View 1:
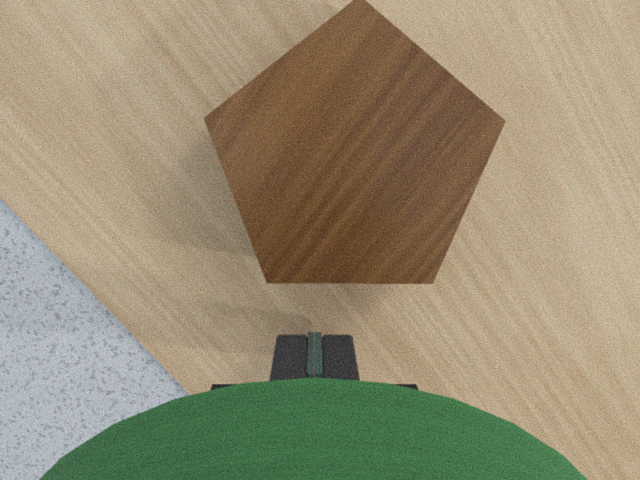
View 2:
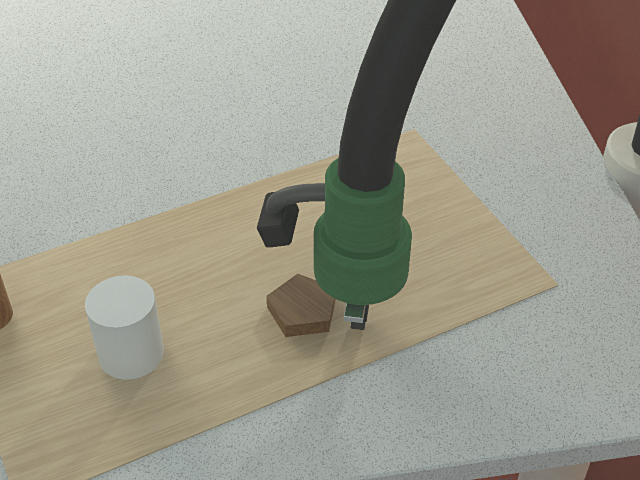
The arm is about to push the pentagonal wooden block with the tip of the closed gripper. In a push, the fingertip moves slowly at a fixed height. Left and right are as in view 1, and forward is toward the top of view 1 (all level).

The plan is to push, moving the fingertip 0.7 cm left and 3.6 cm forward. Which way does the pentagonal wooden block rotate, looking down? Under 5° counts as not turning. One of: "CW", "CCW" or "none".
CW

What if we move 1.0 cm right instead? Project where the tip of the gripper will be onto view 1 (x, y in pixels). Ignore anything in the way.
[350, 350]

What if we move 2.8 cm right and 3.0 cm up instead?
[448, 429]

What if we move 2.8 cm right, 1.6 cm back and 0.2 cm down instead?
[412, 396]

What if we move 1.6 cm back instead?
[314, 400]
